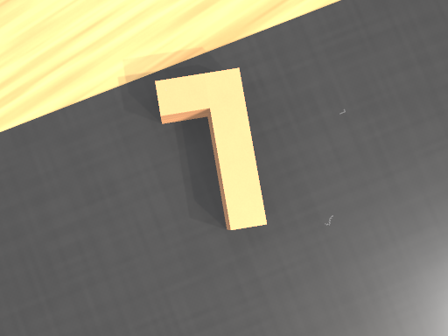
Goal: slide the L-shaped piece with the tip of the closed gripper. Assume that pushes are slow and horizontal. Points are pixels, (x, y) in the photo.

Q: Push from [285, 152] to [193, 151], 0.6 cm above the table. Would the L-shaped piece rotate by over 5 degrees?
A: Yes.
